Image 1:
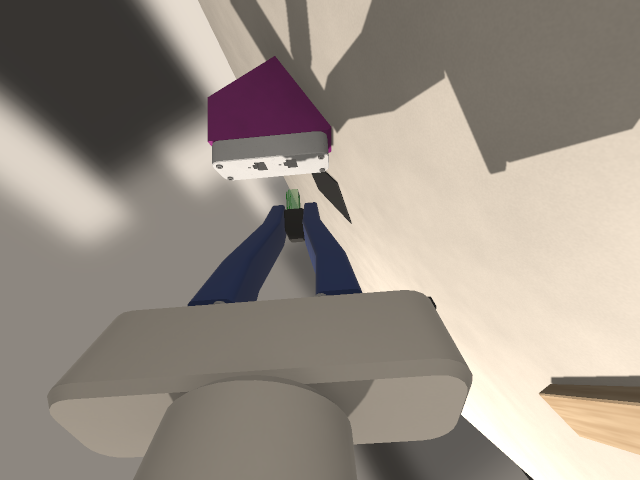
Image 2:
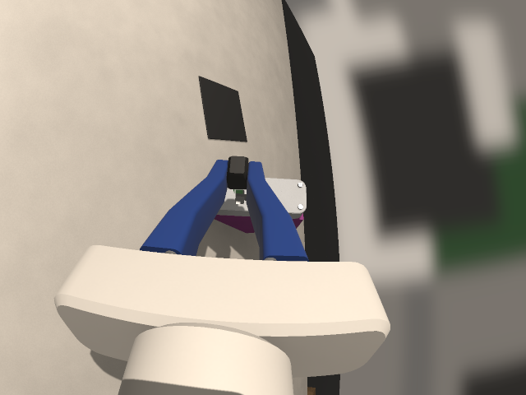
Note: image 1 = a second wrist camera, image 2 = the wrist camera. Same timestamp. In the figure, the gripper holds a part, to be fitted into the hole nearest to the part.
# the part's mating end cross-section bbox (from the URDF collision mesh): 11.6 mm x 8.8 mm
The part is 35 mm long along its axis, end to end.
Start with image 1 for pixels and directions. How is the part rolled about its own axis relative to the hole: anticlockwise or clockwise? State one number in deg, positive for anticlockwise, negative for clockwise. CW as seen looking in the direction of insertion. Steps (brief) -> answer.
Across its leading end, its midline runs from (287, 192) to (300, 191)
Matched to the hole, that would run from (287, 192) to (300, 191)
So it's rolled about 0°
So: 0

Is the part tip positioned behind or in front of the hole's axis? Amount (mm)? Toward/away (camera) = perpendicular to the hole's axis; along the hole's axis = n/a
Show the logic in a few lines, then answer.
Image 1: leading end at (294, 192), hole at (291, 163)
Image 2: leading end at (238, 186), hole at (239, 197)
Let g be the gap along the axis, d the offset away from image 1's camera, and s the offset to the right in image 1
s ≈ 0.4 mm
In image 1 it looks 19.4 mm out along the axis: 0.88 g + 0.47 d = 19.4
In image 2 it looks 7.9 mm out along the axis: 0.35 g + 0.91 d + 0.23 s = 7.9
Solving: g = 22.0 mm, d = 0.1 mm
So: Behind, 0.1 mm

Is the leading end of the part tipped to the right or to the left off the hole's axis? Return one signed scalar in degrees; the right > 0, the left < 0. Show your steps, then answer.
Leading end at (294, 192)
30 mm back along its center line: (296, 233)
If it were straight, that would be at (296, 233)
The difference has a component of 0.1 px to the left
At about 1.46 px/mm, that's 0.1 / 1.46 = 0.1 mm
Its tail end leans asin(0.1 / 30) = 0° that way
So: 0

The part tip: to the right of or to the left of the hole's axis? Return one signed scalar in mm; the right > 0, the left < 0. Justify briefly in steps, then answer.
Leading end at (294, 192), hole at (291, 163)
Gap along the axis ≈ 21.9 mm
Pushed straight in, it lands at (292, 163)
Its miss has a component of 0.5 px to the right
Scale that way ≈ 1.38 px/mm
Offset = 0.5 / 1.38 = 0.4 mm
So: 0.4
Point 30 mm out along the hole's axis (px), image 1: (294, 202)
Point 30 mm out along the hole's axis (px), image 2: (238, 182)
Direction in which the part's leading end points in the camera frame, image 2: [-0.06, 0.35, 0.93]
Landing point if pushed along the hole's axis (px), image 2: (239, 196)

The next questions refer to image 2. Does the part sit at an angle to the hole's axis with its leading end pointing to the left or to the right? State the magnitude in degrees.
0°
